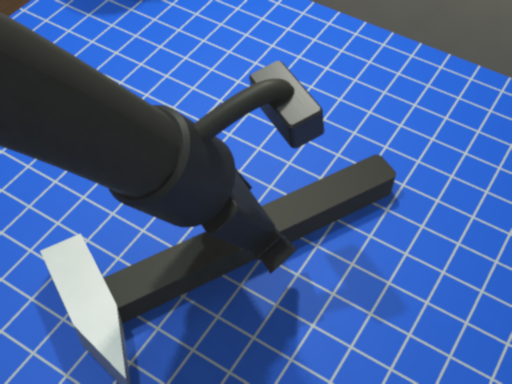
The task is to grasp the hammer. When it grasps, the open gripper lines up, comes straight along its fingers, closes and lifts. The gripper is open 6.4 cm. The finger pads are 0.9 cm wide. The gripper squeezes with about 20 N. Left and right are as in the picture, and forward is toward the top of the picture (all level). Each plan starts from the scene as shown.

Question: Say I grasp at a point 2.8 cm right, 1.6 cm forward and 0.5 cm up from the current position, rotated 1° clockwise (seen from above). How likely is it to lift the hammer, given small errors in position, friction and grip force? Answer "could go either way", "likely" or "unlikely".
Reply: unlikely

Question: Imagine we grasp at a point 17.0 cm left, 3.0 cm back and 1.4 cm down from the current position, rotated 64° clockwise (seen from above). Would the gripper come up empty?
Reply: Yes

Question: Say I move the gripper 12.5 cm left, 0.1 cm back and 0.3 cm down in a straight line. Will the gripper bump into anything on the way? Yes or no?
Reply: Yes

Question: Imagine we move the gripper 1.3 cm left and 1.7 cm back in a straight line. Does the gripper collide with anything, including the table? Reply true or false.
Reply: false
